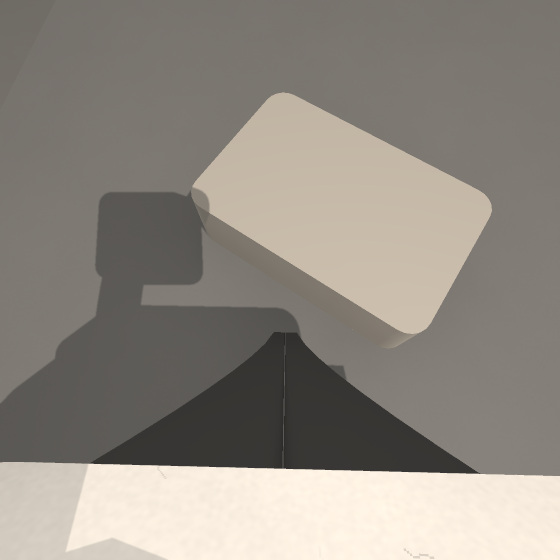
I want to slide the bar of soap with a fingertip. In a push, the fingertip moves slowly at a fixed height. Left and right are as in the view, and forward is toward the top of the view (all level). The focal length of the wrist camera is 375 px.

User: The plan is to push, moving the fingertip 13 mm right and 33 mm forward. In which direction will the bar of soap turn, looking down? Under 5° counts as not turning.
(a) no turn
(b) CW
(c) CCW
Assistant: a

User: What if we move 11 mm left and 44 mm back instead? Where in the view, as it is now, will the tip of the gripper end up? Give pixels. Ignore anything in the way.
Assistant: (245, 500)
